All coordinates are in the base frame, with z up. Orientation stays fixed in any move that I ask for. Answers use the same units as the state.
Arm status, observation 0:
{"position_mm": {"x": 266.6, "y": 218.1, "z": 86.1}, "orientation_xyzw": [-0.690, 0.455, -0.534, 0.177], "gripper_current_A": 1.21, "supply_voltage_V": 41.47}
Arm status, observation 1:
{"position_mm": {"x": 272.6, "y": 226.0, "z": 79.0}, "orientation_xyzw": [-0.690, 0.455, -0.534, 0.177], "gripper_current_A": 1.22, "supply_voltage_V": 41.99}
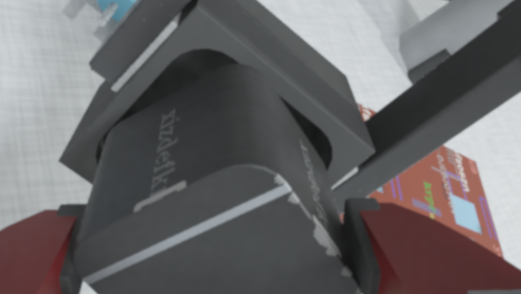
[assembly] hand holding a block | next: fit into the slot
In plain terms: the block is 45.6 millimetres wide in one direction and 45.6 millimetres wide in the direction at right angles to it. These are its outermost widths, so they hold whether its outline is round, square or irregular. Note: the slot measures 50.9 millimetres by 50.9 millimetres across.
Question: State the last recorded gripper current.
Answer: 1.22 A
